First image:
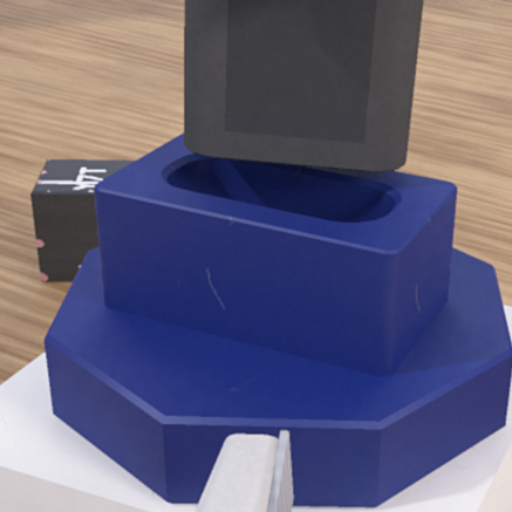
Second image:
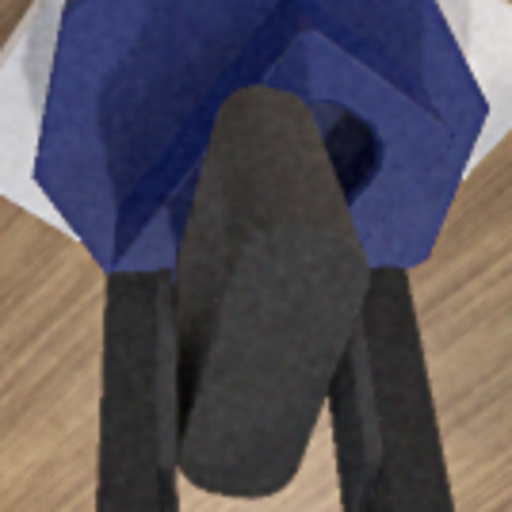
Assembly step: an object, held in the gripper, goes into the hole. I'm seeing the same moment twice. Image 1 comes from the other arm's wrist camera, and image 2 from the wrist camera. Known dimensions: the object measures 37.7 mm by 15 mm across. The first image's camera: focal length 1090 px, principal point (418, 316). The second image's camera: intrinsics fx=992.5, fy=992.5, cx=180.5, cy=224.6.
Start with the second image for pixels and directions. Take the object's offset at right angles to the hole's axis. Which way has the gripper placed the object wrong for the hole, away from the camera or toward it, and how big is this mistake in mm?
Toward the camera, 5 mm.
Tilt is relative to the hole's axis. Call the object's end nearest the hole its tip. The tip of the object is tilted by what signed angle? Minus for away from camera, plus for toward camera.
-2.6°
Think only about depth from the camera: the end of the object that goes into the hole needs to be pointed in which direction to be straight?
Toward the camera
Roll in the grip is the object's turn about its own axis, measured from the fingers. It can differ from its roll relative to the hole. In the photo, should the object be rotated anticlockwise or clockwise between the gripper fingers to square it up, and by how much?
It should be rotated 15.0° anticlockwise between the fingers.
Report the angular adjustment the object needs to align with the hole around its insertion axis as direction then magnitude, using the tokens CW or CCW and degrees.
CW 21.8
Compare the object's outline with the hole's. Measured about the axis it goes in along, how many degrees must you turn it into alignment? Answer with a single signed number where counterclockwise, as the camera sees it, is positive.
-21.8 degrees
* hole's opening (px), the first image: (280, 184)
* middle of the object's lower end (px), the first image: (296, 150)
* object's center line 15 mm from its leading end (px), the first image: (301, 64)
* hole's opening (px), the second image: (276, 209)
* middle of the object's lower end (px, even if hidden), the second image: (242, 199)
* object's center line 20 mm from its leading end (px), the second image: (251, 258)
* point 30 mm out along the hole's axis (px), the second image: (297, 311)
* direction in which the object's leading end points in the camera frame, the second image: [-0.01, -0.44, 0.90]
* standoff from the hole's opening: 4 mm
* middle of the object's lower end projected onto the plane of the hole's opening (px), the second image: (240, 189)
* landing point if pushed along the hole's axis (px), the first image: (296, 170)
